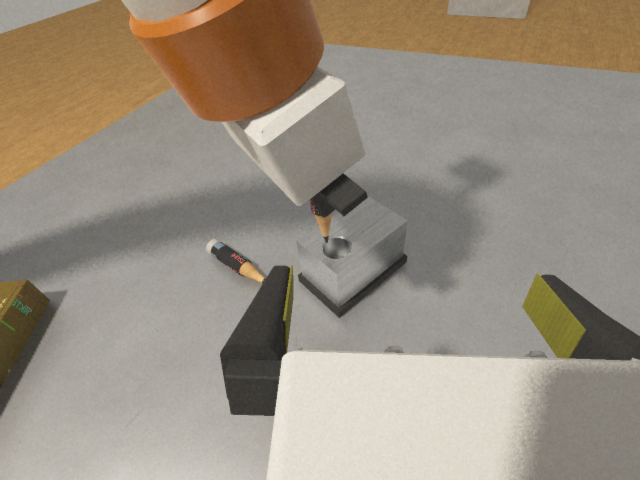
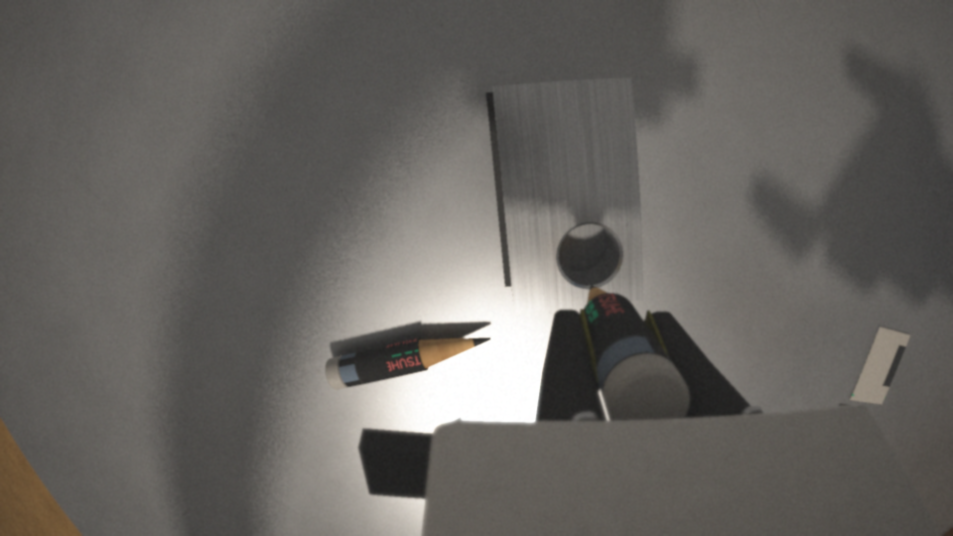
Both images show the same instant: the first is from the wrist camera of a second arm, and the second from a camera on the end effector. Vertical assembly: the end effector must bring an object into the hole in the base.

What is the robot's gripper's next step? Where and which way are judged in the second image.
Tilt the object's back end 2° right, pivoting on its leading end. Shift the object 9 mm up in the image. Then push it straight in.
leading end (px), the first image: (326, 242)
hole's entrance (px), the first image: (337, 247)
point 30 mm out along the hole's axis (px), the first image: (335, 221)
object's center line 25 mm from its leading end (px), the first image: (323, 219)
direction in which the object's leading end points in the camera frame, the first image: [0.10, 0.71, 0.70]
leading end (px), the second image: (592, 287)
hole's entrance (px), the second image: (590, 256)
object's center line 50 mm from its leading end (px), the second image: (617, 339)
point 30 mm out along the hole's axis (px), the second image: (606, 276)
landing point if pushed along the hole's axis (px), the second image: (586, 279)
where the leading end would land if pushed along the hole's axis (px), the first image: (327, 251)
